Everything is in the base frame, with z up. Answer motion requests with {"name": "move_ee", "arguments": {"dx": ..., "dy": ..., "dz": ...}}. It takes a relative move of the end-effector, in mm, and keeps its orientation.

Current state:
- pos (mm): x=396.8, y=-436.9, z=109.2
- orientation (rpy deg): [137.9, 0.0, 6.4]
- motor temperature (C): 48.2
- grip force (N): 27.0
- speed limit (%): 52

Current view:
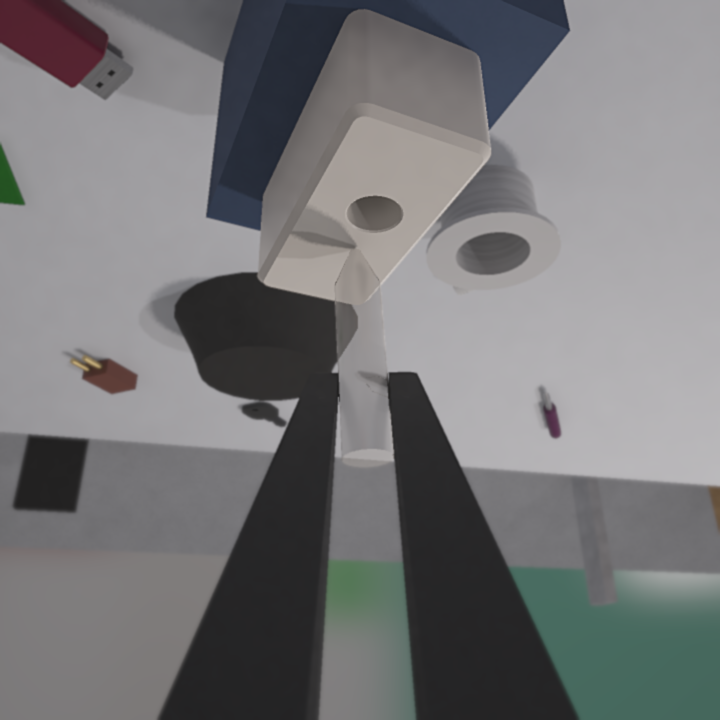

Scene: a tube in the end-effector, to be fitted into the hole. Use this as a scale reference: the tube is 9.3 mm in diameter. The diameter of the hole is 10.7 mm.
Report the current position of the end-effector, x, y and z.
x=396.8, y=-436.9, z=109.2
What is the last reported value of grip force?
27.0 N
